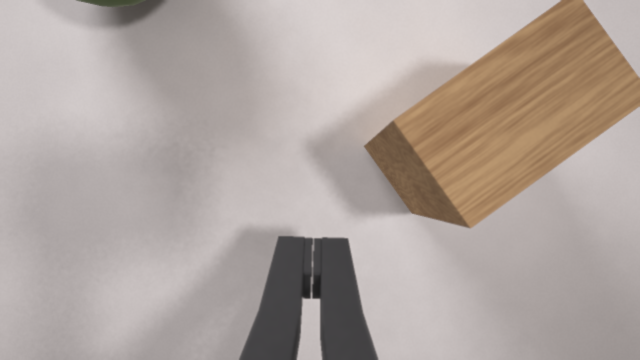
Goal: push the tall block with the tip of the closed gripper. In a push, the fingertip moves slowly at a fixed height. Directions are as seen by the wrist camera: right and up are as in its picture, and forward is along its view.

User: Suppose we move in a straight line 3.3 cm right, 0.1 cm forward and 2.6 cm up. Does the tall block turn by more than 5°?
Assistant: No.

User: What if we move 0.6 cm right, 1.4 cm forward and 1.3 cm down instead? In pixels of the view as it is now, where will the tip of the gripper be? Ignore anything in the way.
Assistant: (332, 282)

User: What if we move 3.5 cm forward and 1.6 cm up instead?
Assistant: (314, 191)

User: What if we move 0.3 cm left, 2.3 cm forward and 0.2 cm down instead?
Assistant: (305, 244)
